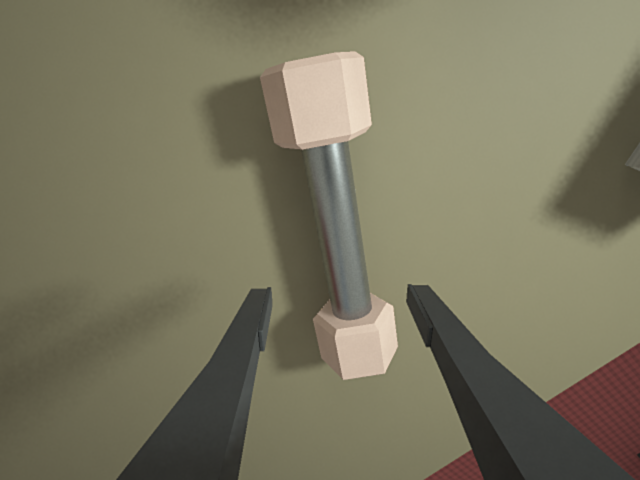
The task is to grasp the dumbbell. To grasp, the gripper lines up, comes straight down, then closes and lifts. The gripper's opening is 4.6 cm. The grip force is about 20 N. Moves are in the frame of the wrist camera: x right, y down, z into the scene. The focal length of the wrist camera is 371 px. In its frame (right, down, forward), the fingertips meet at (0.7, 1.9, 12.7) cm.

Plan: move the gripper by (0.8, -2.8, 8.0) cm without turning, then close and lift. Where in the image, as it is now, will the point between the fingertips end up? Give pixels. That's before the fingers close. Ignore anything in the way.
(346, 222)

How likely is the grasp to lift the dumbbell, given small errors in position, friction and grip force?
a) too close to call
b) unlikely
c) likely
c
